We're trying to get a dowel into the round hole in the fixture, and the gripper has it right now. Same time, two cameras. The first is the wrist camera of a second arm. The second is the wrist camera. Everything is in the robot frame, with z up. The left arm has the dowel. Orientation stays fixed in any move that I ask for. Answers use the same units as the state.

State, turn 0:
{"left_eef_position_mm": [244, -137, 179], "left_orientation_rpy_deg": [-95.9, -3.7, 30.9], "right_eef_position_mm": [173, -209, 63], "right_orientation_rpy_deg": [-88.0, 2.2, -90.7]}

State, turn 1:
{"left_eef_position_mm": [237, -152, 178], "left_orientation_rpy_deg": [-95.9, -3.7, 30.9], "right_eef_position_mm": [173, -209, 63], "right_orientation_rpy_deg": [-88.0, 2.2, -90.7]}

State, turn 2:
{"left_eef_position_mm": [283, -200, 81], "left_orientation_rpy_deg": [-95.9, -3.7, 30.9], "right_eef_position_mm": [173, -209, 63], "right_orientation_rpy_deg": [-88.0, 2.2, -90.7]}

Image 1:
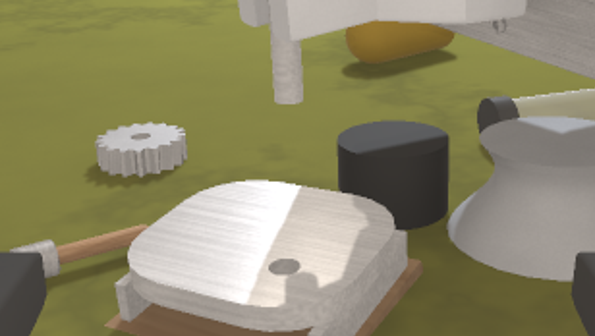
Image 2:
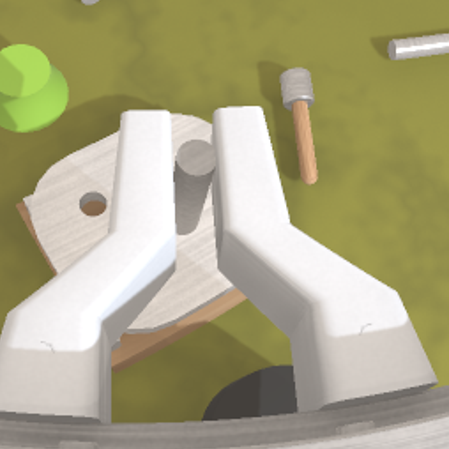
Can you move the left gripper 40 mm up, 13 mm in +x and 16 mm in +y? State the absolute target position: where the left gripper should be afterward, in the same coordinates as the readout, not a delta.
[296, -184, 121]
